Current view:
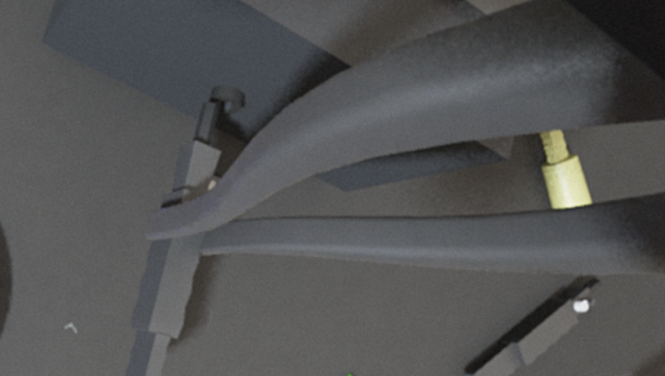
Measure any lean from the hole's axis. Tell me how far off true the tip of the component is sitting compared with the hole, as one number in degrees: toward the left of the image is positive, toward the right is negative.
2°
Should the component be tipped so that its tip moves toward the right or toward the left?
Its tip should move toward the right.
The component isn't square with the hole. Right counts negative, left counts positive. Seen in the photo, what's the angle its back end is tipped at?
-2°
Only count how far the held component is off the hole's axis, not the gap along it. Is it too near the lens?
Yes
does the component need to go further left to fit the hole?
no
